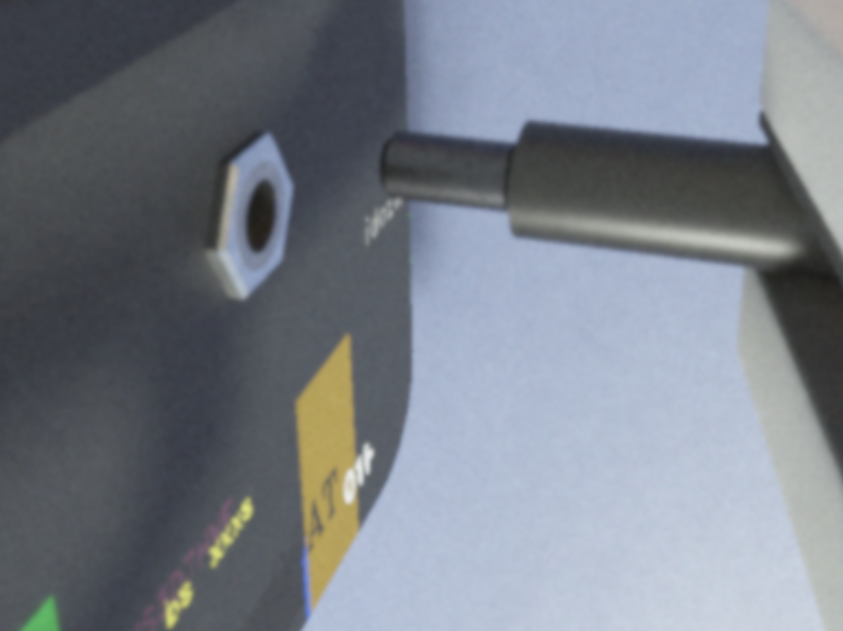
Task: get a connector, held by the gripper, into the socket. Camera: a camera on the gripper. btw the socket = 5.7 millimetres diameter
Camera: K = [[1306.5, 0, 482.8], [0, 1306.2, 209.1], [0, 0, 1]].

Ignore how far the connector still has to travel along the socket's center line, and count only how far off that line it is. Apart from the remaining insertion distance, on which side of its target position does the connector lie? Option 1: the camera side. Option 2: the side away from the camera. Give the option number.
2
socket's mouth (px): (260, 216)
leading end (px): (387, 163)
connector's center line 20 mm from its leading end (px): (640, 192)
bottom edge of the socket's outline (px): (256, 254)
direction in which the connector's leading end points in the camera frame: [-0.96, -0.12, 0.26]
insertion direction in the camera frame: [-0.96, -0.11, 0.25]
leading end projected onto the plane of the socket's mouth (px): (301, 153)
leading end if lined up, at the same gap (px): (351, 227)
